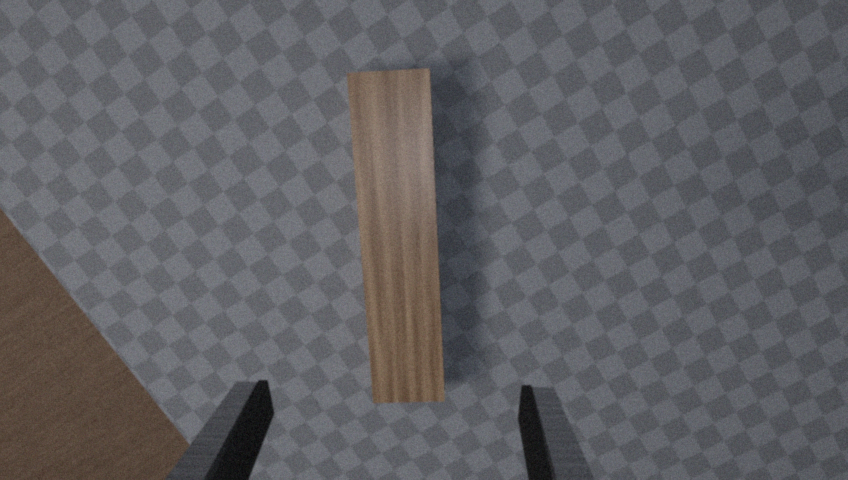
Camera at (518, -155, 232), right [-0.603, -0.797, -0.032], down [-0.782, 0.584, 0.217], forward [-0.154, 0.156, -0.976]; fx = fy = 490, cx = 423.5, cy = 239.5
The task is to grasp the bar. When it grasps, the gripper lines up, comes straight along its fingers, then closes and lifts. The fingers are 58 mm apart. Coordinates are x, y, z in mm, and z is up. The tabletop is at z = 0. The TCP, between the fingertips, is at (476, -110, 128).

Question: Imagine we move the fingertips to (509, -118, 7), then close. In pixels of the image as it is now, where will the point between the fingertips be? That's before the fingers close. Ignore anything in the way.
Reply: (388, 196)

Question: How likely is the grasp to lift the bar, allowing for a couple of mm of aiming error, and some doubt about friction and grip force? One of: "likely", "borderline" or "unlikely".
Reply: likely

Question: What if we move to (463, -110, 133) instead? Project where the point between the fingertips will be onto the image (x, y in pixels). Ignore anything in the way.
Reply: (428, 451)

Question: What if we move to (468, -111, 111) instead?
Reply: (419, 383)

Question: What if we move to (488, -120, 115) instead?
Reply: (400, 314)

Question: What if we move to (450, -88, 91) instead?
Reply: (400, 432)
